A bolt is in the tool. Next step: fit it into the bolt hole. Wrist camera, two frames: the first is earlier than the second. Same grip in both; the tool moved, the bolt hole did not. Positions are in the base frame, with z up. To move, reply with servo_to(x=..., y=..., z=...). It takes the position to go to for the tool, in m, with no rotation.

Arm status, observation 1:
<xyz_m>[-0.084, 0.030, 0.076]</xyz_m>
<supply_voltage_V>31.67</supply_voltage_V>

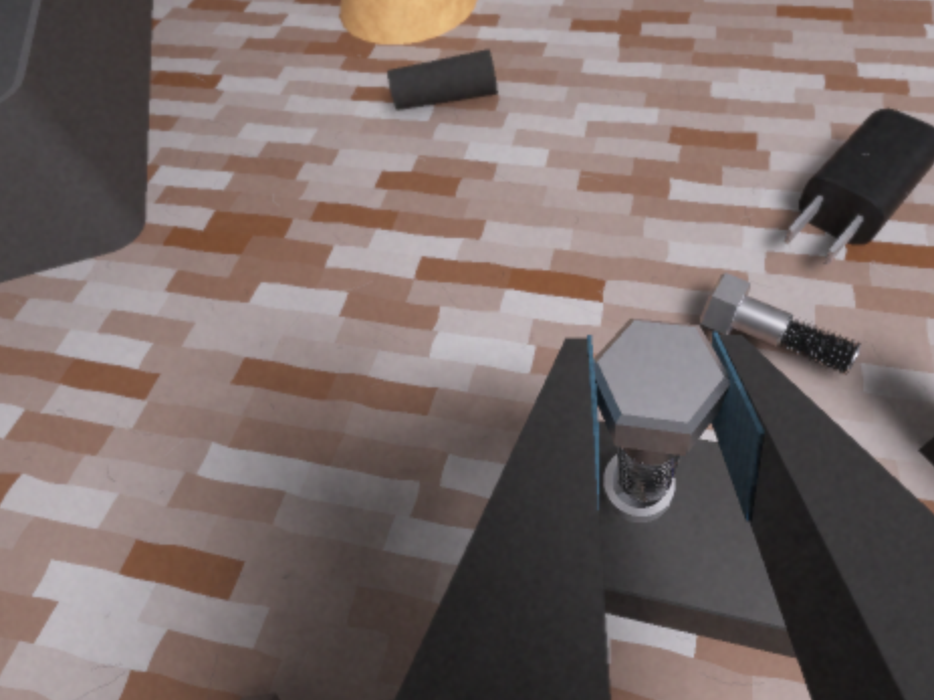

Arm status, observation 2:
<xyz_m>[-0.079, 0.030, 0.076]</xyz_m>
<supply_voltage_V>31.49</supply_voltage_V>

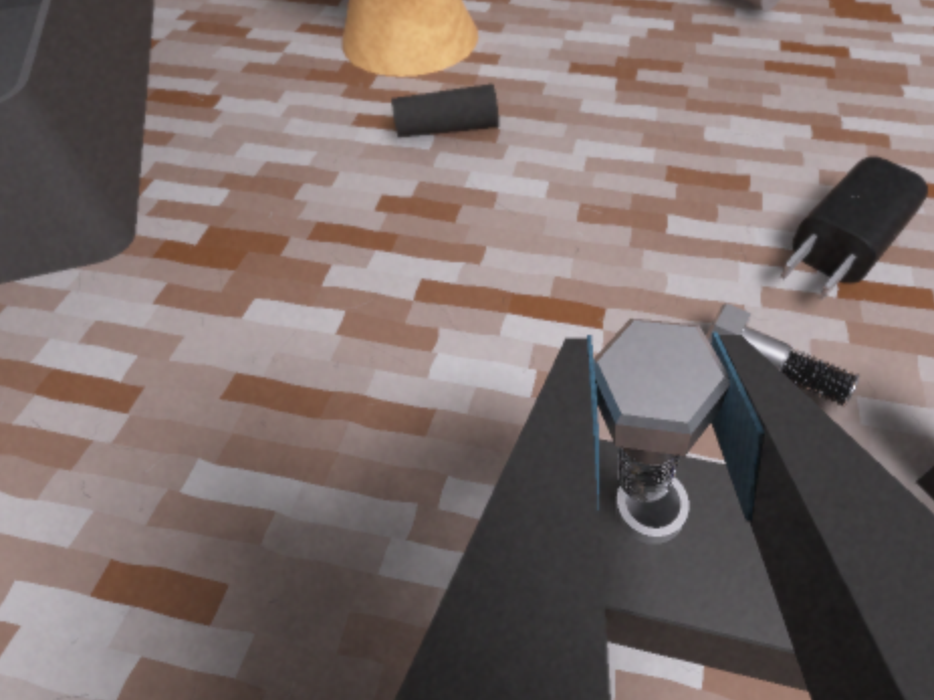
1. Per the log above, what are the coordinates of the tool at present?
[-0.079, 0.030, 0.076]
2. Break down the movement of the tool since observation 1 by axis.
[0.005, 0.000, 0.000]
